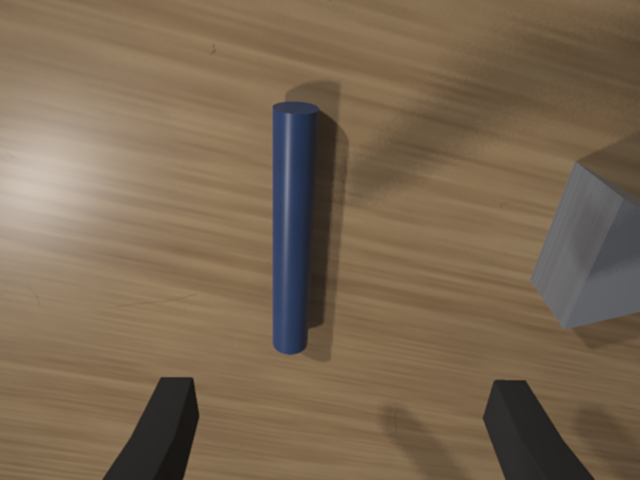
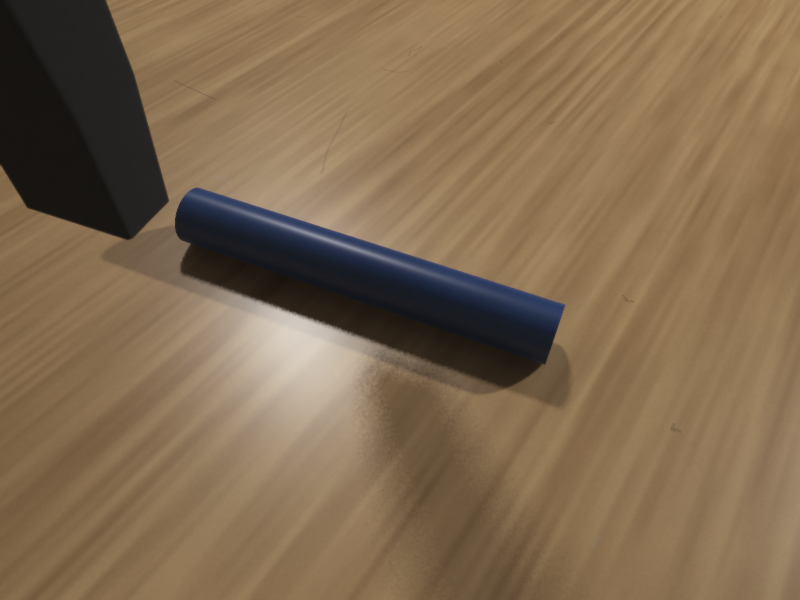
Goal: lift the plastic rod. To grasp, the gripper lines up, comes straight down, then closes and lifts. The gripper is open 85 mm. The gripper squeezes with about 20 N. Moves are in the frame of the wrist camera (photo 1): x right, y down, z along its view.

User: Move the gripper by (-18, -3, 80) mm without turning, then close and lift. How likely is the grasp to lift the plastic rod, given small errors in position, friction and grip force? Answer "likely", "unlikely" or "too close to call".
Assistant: likely
